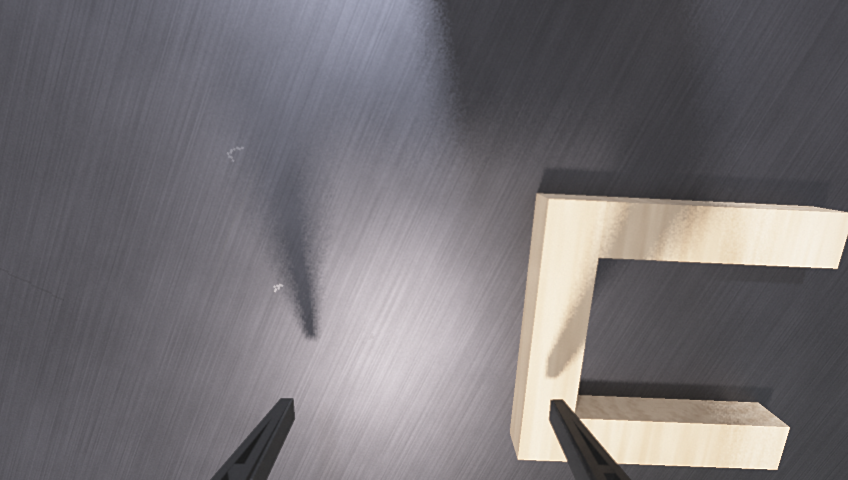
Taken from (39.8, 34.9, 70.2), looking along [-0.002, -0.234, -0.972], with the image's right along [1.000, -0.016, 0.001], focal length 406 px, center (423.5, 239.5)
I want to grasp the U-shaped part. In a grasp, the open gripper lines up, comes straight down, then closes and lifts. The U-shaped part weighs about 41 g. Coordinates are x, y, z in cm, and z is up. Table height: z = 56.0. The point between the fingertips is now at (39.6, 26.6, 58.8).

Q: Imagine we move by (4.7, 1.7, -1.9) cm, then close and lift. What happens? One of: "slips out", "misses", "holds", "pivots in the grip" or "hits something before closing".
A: holds
